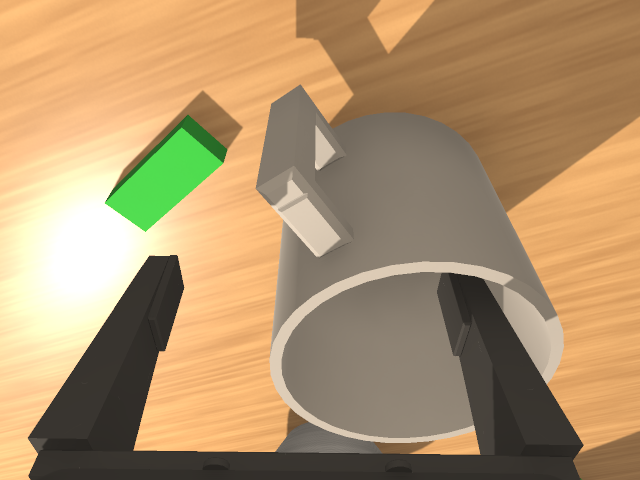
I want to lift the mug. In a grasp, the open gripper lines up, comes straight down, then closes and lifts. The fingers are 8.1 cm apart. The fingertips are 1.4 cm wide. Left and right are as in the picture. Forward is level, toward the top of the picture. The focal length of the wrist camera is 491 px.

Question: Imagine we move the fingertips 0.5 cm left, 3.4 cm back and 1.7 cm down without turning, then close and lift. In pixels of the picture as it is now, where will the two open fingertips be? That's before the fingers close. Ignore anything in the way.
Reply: [193, 305] and [404, 309]

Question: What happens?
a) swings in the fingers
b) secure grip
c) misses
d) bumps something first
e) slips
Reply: b
